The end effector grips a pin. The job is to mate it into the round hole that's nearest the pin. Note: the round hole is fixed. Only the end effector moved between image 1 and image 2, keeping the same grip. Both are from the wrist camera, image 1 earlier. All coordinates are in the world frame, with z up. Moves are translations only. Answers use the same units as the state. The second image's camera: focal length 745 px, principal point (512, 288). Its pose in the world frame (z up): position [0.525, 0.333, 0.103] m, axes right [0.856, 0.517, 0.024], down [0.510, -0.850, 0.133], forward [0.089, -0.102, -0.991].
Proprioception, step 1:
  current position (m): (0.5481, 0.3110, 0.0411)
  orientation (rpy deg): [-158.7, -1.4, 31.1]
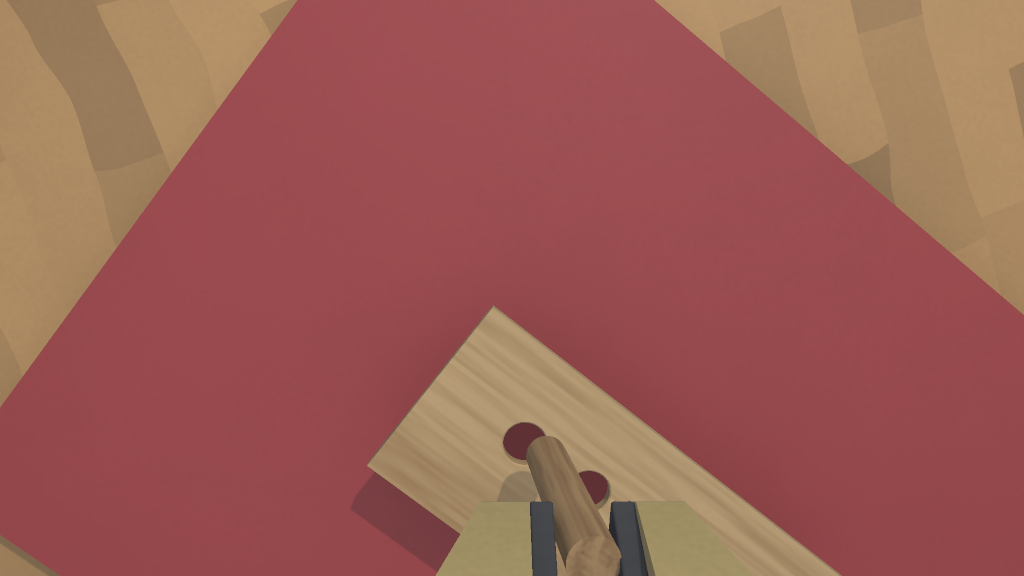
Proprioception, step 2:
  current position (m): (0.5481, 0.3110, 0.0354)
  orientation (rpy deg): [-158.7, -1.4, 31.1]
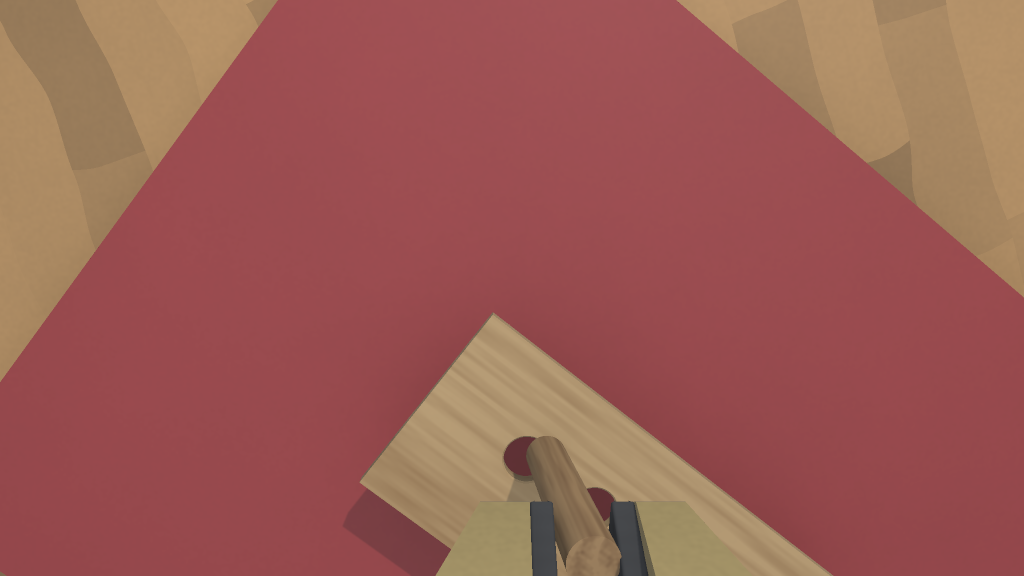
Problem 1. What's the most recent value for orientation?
[-158.7, -1.4, 31.1]

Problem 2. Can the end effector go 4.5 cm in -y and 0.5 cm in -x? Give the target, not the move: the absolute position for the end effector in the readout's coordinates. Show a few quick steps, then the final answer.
Now at (0.5481, 0.3110, 0.0354)
Move by (-0.0050, -0.0450, 0.0000)
x: 0.5481 - 0.0050 = 0.5431
y: 0.3110 - 0.0450 = 0.2660
z: 0.0354 + 0.0000 = 0.0354
=> (0.5431, 0.2660, 0.0354)

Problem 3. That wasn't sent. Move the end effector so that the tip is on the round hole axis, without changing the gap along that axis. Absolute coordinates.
(0.5467, 0.3088, 0.0354)
